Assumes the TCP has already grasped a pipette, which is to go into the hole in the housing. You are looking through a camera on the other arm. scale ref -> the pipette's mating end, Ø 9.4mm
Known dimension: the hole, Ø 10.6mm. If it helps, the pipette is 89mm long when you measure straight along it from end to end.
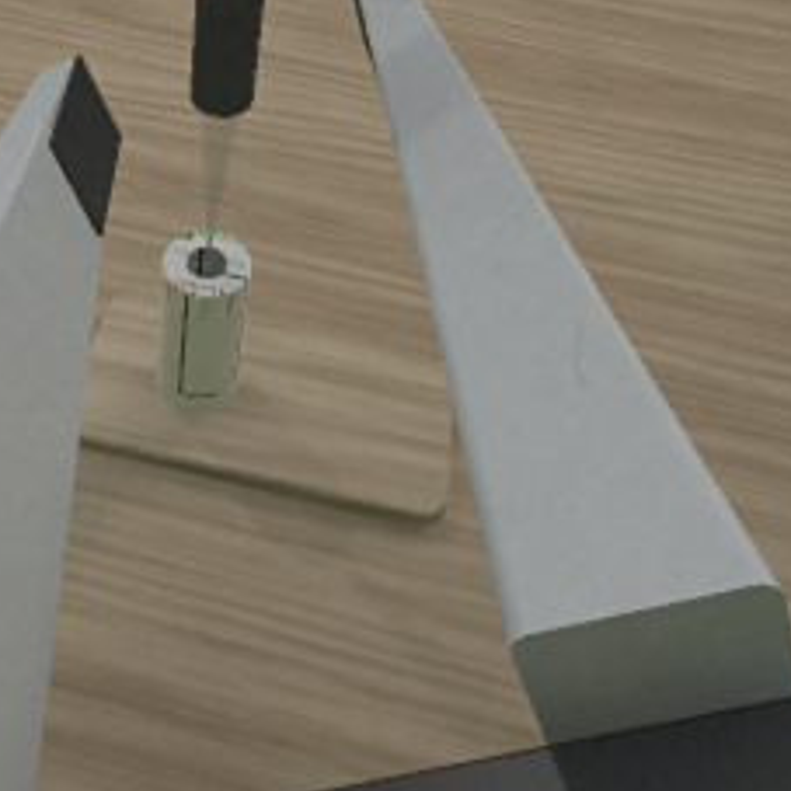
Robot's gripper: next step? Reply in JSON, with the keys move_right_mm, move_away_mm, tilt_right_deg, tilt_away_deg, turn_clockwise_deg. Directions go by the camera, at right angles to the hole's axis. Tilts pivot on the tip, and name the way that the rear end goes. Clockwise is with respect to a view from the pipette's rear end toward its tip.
{"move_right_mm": 0.0, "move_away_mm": 0.0, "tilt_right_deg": 0, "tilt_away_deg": 0, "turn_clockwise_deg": 0}
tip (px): (209, 237)
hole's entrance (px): (207, 262)
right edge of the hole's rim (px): (228, 264)
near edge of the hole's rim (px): (205, 279)
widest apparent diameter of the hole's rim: 43 px
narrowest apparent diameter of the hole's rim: 32 px
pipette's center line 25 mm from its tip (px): (216, 160)
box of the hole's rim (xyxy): [185, 246, 228, 279]
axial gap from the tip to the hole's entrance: 9 mm
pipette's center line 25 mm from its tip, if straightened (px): (216, 160)
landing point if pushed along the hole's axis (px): (207, 262)
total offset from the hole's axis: 0 mm
